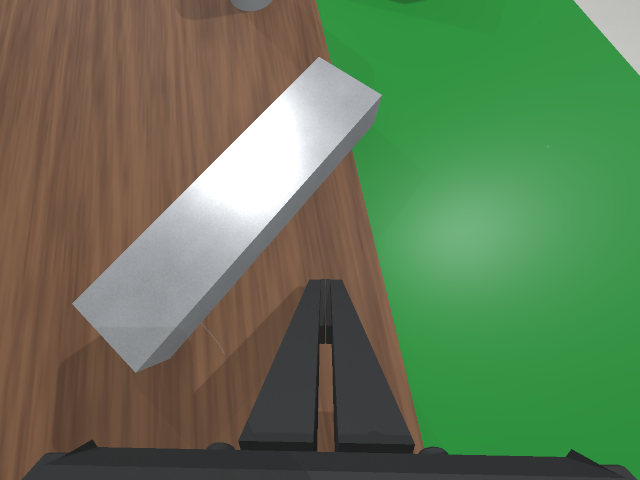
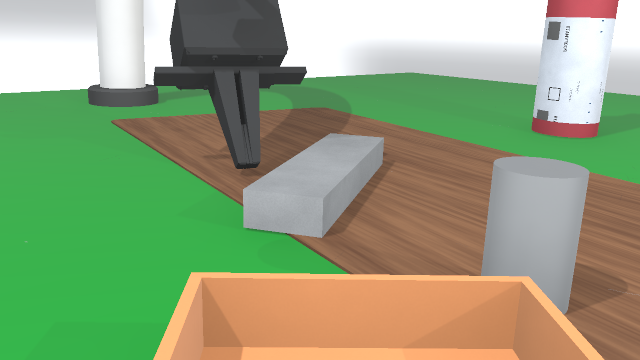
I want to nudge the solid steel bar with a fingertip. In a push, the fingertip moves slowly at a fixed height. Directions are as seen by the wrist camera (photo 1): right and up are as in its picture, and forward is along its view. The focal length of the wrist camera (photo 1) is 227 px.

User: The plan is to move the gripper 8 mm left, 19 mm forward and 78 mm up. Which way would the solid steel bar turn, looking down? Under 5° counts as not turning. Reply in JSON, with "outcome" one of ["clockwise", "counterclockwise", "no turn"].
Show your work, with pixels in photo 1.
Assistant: The push goes from (325, 286) to (311, 148).
In photo 1, it goes mostly up.
The center of mass is at (249, 198).
The push's line passes right of the center of mass.
Pushing up, right of the center of mass, turns it counterclockwise.
Answer: {"outcome": "counterclockwise"}

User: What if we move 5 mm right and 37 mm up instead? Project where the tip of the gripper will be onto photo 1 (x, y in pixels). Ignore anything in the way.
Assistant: (334, 215)

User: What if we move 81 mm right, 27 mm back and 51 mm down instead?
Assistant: (532, 431)

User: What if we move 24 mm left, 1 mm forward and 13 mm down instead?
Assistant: (279, 311)

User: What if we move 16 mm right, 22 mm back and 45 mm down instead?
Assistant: (365, 408)
